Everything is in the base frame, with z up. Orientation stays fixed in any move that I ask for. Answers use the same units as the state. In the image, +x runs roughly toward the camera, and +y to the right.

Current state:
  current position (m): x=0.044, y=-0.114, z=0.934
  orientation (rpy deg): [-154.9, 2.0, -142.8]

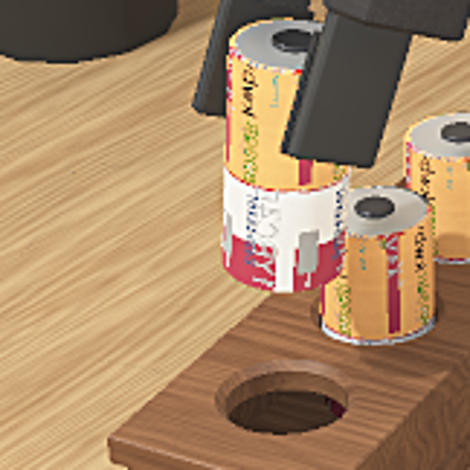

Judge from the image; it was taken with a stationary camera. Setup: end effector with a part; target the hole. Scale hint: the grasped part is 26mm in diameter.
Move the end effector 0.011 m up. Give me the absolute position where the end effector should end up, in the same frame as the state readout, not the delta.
x=0.044, y=-0.114, z=0.945
